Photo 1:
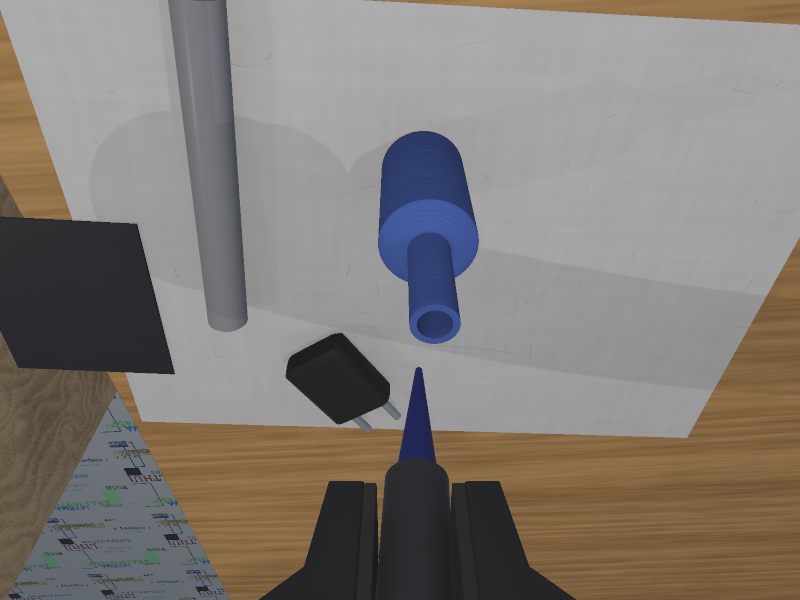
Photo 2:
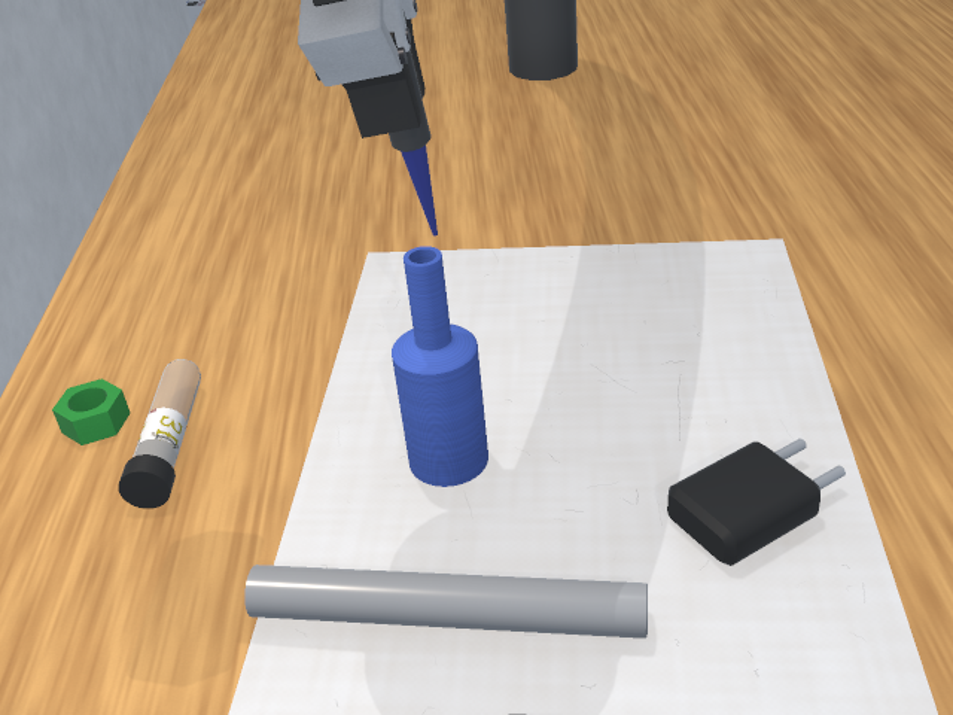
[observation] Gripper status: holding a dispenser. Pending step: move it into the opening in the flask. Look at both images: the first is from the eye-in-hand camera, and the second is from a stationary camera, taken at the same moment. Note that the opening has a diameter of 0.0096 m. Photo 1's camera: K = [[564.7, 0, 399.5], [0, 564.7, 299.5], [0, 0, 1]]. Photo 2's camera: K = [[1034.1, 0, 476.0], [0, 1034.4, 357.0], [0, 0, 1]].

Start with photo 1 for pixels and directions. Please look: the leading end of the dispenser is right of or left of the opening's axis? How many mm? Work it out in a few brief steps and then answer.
Tip at [418, 369], opening at [435, 324]
Gap along the axis ≈ 10.8 mm
Pushed straight in, it lands at [417, 341]
Its miss has a component of 18.5 px left
Scale that way ≈ 3.76 px/mm
Offset = 18.5 / 3.76 = 4.9 mm
Answer: 4.9 mm left
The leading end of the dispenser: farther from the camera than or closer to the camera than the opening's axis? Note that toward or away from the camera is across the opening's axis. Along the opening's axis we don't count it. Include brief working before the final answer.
Photo 1: tip at [418, 369], opening at [435, 324]
Photo 2: tip at [435, 234], opening at [422, 256]
Let g be the gap along the axis, d the offset away from photo 1's camera, and s the offset to the right in photo 1
s ≈ -4.9 mm
In photo 1 it looks 11.1 mm out along the axis: 0.65 g + 0.76 d + 0.02 s = 11.1
In photo 2 it looks 6.7 mm out along the axis: 0.86 g - 0.03 d + 0.5 s = 6.7
Solving: g = 10.8 mm, d = 5.5 mm
Answer: Farther
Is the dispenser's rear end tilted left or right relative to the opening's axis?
Left
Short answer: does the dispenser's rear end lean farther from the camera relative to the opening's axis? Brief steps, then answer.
Tip at [418, 369]
50 mm back along its center line: [415, 544]
If it were straight, that would be at [427, 561]
The difference has a component of 16.0 px closer to the camera
At about 2.85 px/mm, that's 16.0 / 2.85 = 5.6 mm
Its rear end leans asin(5.6 / 50) = 6° that way, so its tip points farther from the camera
Answer: No
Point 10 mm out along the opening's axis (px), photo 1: [437, 350]
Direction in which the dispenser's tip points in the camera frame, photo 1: [0.04, -0.52, 0.85]
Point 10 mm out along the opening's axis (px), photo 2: [419, 231]
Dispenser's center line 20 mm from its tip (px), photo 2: [422, 183]
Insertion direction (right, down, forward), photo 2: [0.08, 0.80, 0.59]
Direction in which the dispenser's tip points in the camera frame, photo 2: [0.19, 0.77, 0.62]
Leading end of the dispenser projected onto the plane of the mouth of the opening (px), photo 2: [438, 262]
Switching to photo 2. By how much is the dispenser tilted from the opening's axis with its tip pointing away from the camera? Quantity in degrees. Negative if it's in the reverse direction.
2
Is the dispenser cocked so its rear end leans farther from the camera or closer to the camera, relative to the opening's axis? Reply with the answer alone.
Closer
